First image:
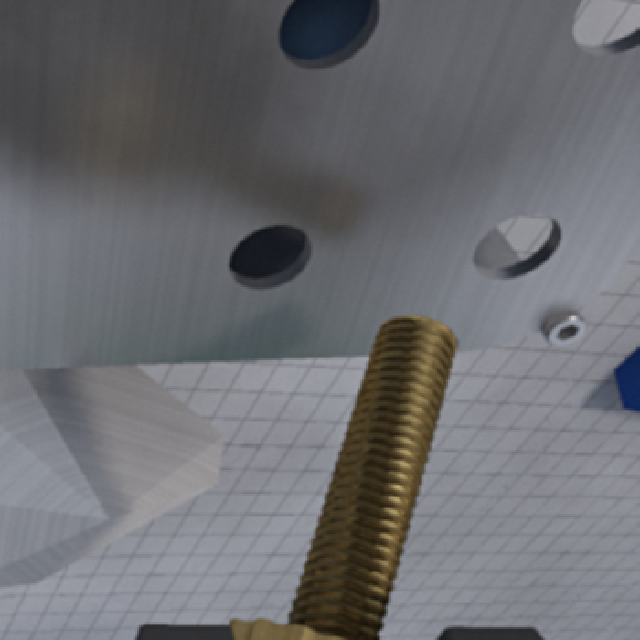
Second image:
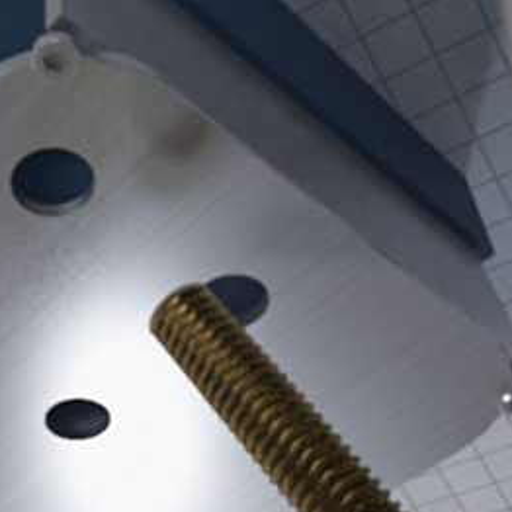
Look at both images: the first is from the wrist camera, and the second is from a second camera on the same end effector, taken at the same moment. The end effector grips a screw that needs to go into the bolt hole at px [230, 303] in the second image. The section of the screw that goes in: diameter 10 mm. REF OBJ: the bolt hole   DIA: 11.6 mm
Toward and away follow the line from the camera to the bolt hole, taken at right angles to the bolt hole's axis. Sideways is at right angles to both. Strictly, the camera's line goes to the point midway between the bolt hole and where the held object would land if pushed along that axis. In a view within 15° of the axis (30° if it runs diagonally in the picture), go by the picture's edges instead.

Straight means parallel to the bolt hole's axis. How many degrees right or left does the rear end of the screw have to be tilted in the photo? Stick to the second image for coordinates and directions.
28° left.
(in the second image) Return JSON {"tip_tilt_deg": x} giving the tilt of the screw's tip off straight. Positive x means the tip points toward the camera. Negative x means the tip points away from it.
{"tip_tilt_deg": 15}
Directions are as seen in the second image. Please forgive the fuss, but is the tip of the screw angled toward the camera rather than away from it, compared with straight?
Yes
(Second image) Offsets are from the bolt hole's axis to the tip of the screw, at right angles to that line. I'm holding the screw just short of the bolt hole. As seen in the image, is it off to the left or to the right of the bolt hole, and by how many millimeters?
To the left, 7.4 mm
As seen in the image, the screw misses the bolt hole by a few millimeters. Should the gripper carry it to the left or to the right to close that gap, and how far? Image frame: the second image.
To the right, 7.4 mm
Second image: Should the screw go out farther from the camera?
Yes
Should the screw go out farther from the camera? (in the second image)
Yes
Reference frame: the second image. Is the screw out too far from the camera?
No
